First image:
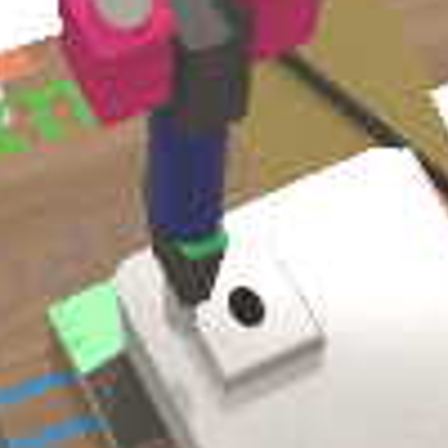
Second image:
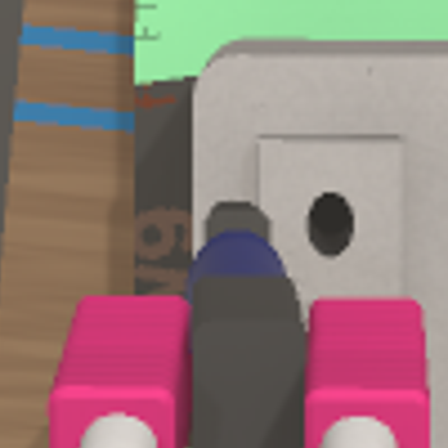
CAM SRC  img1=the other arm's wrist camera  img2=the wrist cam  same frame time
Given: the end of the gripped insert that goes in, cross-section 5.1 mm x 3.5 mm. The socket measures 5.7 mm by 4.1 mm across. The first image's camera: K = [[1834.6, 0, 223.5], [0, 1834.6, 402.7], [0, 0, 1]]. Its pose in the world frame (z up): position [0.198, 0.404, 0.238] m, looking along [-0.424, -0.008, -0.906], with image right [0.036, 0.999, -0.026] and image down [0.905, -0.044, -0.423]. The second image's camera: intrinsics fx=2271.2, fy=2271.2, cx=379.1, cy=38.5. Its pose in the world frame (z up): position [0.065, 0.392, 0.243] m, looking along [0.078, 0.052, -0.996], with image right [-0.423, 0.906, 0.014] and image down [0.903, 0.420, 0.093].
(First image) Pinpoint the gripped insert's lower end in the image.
(179, 318)

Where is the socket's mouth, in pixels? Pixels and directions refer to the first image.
(246, 306)

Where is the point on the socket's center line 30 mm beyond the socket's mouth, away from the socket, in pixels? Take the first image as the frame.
(242, 168)

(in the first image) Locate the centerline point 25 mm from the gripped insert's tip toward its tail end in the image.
(184, 201)

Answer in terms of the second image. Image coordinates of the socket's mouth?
(330, 224)

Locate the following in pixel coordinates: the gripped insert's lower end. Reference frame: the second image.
(231, 229)

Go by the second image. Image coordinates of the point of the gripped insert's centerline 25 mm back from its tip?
(237, 294)

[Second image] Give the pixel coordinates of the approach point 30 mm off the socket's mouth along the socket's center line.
(327, 296)

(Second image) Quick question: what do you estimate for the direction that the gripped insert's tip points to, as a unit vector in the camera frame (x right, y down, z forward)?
[-0.08, -0.11, 0.99]

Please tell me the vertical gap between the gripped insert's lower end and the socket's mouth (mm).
3.9

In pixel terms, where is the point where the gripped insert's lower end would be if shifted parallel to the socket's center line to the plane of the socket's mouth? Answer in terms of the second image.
(233, 221)

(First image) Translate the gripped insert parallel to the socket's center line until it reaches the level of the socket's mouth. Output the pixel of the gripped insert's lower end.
(181, 334)

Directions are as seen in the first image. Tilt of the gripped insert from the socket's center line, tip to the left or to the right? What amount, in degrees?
4° left

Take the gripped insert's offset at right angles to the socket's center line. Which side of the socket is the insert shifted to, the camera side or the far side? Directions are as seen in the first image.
The camera side, 3.0 mm.

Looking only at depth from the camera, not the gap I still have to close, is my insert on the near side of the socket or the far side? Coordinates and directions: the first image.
It's on the near side.

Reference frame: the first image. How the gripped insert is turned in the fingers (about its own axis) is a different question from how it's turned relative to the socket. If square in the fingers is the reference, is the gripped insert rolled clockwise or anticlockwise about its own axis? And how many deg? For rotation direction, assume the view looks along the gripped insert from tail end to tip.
0°

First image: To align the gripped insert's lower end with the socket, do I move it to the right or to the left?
right

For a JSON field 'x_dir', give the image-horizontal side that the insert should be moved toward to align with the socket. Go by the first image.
right

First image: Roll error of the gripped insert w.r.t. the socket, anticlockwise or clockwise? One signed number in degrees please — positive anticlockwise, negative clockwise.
0

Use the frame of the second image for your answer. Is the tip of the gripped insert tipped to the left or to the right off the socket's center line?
left

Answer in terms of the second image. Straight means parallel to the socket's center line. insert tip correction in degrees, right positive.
4
